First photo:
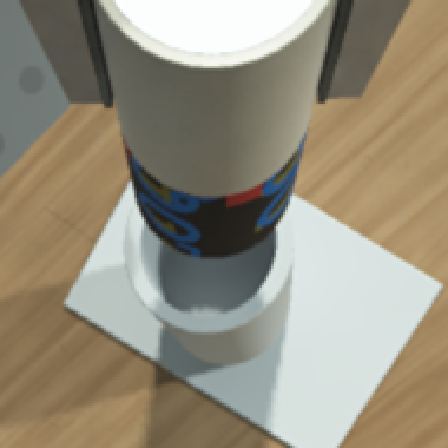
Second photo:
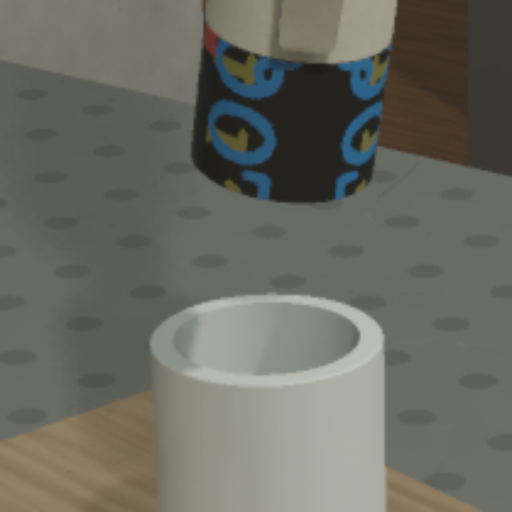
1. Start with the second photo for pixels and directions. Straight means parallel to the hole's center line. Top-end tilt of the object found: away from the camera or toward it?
The top end is tilted 5° toward the camera.
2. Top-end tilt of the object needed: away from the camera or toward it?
The top end needs tilting 5° away from the camera.
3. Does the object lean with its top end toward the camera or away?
toward
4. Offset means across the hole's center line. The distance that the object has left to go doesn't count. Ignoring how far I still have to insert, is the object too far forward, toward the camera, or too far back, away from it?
It's too far forward.
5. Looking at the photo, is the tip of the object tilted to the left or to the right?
To the left.
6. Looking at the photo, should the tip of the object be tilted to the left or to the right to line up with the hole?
To the right.
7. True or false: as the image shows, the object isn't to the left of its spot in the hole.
True
